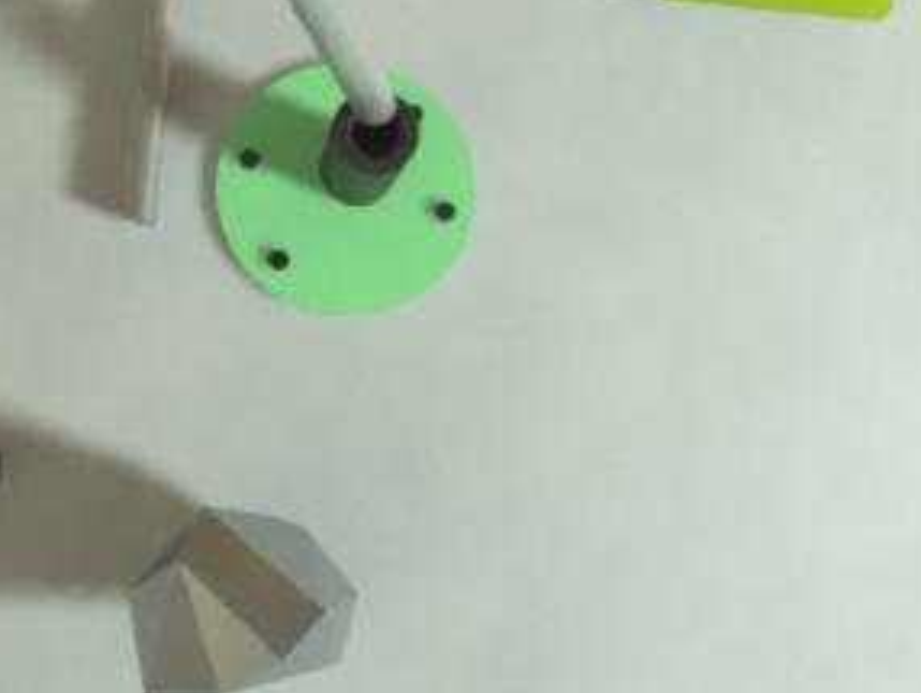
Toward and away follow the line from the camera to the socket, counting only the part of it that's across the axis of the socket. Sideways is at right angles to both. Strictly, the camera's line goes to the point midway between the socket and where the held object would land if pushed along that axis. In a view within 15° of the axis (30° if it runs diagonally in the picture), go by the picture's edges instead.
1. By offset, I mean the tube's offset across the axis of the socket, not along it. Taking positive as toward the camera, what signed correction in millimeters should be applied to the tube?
+5.2 mm
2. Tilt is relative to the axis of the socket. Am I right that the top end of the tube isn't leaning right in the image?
Yes
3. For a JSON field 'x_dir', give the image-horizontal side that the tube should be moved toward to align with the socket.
right
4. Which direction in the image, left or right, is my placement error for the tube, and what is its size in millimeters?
Left, 2.8 mm
